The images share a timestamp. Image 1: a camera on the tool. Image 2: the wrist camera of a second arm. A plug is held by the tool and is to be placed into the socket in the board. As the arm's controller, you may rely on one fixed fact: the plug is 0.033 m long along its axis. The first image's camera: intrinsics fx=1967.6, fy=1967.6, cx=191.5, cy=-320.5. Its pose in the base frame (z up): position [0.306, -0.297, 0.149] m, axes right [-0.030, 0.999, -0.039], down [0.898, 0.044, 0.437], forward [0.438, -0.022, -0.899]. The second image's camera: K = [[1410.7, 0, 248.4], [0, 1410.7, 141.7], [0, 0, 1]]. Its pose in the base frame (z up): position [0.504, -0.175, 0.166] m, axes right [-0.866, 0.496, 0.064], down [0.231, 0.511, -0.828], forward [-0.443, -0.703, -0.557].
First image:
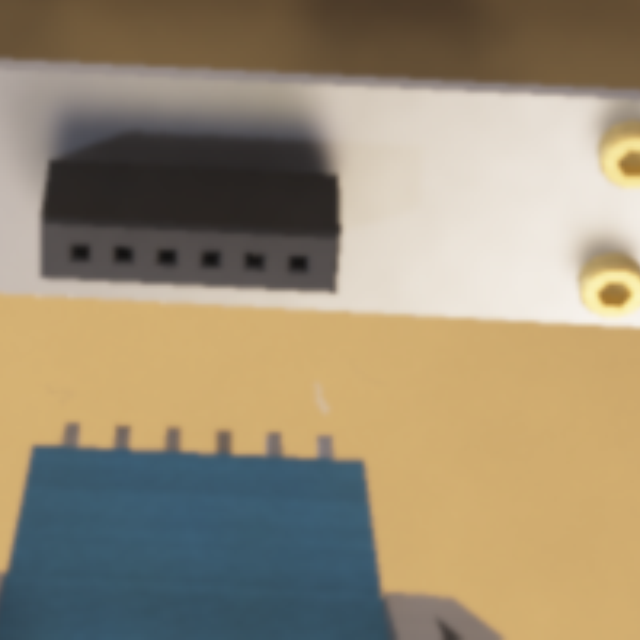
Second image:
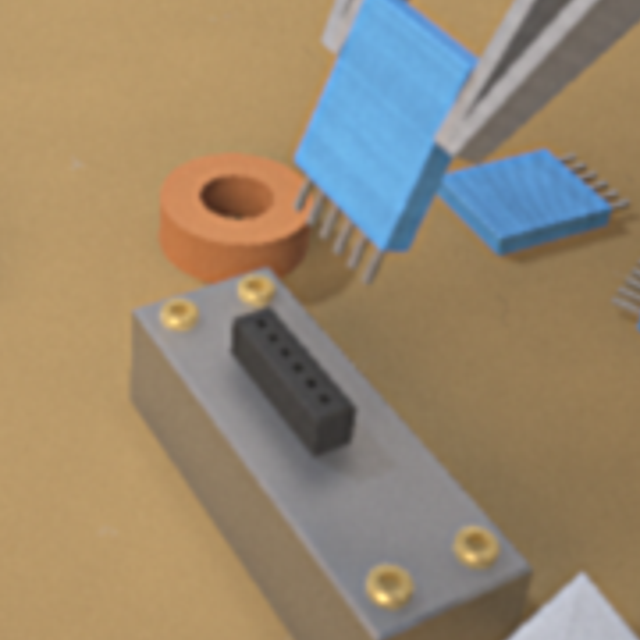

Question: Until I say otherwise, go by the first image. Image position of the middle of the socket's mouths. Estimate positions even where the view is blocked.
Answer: [189, 258]

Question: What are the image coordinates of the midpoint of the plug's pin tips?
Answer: [198, 435]

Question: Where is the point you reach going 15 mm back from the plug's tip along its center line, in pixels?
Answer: [194, 554]

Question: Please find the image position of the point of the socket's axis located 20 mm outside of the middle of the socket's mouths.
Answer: [177, 457]

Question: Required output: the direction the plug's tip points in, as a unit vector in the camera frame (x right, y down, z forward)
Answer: [0.02, -0.11, 0.99]

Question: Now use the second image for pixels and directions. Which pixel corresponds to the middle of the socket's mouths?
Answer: [293, 359]

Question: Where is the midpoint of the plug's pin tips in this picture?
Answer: [330, 244]

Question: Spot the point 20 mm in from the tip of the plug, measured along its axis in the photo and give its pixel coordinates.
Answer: [388, 117]

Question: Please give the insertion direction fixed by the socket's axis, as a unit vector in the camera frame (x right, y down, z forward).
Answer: [-0.06, 0.83, 0.56]

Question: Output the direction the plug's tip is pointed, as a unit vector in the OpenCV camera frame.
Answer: [-0.36, 0.85, 0.38]

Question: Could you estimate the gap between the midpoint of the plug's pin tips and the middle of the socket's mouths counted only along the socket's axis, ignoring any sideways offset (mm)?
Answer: 21

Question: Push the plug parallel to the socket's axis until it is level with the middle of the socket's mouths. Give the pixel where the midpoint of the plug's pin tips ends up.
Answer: [316, 358]

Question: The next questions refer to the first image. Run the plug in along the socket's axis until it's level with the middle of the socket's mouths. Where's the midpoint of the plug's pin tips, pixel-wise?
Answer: [207, 229]

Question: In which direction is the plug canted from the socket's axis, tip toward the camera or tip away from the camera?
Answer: Away

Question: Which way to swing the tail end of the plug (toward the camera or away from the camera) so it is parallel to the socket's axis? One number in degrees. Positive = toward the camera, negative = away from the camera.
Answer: -20

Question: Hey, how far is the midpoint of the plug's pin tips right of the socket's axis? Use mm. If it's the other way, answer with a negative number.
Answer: 1

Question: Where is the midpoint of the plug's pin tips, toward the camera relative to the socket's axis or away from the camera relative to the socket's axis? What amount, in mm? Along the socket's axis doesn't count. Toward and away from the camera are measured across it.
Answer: 3 mm toward

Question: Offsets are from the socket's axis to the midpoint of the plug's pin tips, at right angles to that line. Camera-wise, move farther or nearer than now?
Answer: Farther

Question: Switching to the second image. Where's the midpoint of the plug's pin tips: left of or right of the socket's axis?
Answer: Right

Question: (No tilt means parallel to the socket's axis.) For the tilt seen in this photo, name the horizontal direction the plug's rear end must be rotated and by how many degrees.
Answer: Left, 16°

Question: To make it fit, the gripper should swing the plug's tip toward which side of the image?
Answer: Right
